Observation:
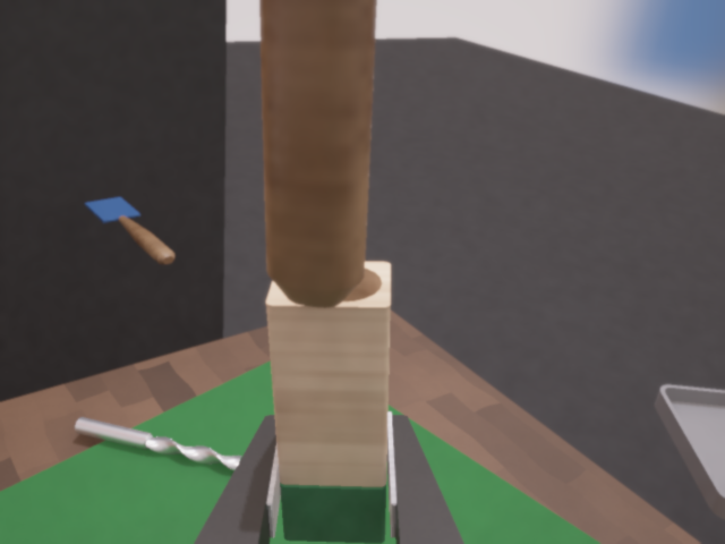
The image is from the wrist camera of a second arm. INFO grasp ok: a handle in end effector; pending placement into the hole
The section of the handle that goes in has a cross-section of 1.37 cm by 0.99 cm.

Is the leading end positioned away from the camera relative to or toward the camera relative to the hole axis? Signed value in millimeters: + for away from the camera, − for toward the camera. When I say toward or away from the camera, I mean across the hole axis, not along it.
-11.0

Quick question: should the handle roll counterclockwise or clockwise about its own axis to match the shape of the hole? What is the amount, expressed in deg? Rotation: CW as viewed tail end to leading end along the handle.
counterclockwise, 9 degrees

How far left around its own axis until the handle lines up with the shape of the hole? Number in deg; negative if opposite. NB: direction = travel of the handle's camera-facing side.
-9

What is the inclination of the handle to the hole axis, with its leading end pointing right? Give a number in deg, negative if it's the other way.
-2

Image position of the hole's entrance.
[331, 282]

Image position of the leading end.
[315, 296]

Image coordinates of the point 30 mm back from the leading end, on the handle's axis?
[317, 82]

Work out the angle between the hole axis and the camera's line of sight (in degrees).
62 degrees

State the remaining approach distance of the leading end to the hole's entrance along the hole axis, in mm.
3.8 mm

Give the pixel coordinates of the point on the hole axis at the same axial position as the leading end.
[330, 260]

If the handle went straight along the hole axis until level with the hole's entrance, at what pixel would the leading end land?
[316, 319]

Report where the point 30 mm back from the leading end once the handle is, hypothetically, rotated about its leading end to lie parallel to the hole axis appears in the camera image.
[307, 81]

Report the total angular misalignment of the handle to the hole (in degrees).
2 degrees
